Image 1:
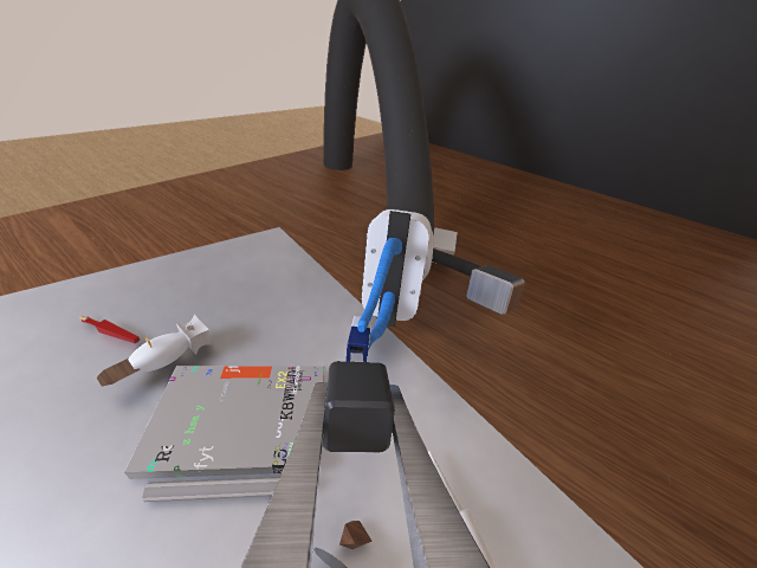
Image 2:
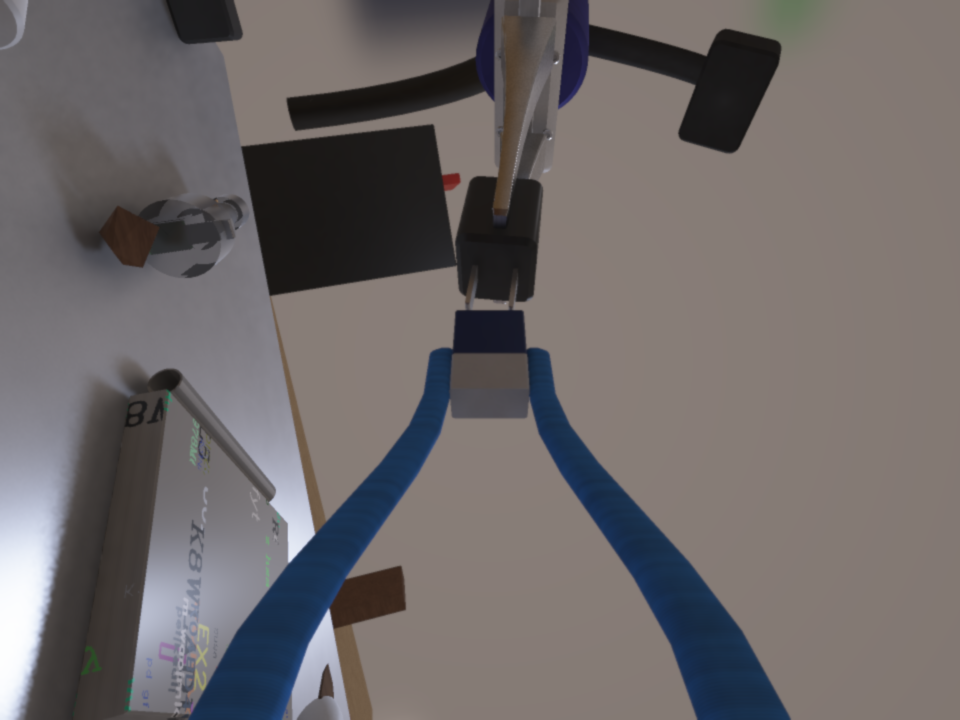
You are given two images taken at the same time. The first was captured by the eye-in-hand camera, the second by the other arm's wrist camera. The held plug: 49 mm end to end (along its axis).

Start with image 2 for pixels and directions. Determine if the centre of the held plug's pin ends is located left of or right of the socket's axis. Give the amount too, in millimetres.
Left, 0.2 mm
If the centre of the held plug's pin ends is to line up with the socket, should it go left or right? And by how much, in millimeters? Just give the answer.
Right, 0.2 mm
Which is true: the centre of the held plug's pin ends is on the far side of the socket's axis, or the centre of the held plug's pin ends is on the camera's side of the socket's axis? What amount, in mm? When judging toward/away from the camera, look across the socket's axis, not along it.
Camera's side, 0.2 mm
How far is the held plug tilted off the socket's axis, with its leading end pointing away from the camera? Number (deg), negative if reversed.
+8
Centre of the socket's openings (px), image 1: (356, 358)
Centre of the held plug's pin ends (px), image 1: (355, 364)
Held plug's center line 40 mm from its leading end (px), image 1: (358, 414)
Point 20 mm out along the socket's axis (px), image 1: (351, 383)
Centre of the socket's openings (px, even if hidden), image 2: (489, 324)
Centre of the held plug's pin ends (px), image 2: (489, 312)
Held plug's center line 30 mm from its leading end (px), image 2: (499, 245)
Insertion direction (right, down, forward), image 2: [0.00, 0.71, -0.70]
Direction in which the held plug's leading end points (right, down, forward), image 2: [-0.12, 0.79, -0.60]
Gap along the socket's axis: 4.9 mm
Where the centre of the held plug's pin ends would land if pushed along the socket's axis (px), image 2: (489, 323)
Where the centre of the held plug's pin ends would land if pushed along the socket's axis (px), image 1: (356, 358)
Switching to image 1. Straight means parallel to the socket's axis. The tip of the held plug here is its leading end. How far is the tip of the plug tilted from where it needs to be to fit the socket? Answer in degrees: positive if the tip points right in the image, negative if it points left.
-7°
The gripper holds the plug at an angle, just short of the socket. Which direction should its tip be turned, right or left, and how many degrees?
Right, 7 degrees
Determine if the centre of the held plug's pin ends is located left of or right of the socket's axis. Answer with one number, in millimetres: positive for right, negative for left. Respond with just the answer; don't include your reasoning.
+0.3
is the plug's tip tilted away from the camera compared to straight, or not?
yes
